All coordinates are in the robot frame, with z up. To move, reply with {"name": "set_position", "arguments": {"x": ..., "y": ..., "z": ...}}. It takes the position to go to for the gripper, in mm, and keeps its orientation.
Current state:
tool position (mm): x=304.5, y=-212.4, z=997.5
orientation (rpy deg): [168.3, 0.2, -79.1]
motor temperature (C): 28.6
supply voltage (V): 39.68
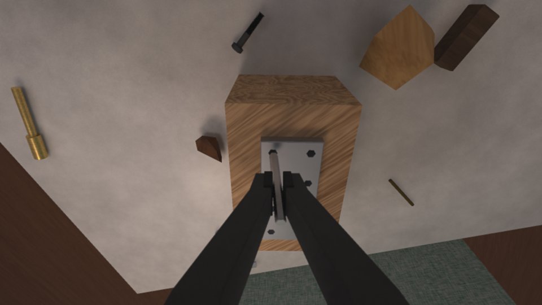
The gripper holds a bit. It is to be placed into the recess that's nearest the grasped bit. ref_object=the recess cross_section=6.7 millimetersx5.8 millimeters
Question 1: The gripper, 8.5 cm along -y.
{"name": "set_position", "arguments": {"x": 304.5, "y": -297.4, "z": 997.5}}
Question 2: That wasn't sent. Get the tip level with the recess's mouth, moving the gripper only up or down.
{"name": "set_position", "arguments": {"x": 304.5, "y": -212.4, "z": 992.3}}
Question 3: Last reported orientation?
[168.3, 0.2, -79.1]
